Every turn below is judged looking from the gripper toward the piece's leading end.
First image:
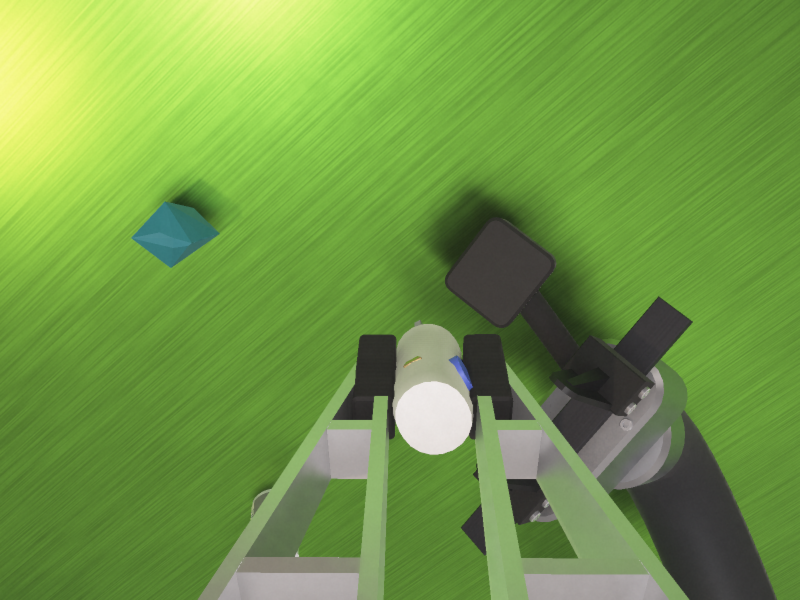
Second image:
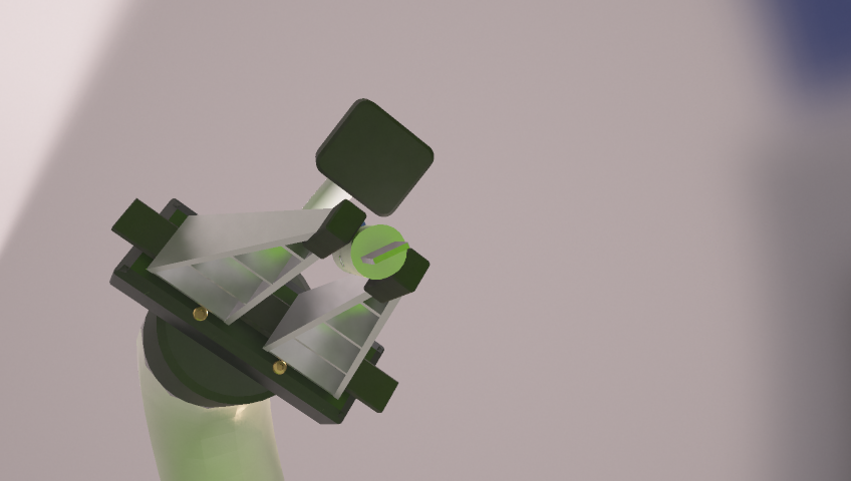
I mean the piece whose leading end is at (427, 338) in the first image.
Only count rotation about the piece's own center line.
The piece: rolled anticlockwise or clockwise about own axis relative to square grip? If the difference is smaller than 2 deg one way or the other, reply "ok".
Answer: anticlockwise
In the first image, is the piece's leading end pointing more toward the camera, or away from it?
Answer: away
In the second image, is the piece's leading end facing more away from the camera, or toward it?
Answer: toward
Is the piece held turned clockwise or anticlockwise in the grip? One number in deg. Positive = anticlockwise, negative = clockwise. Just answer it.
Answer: 29
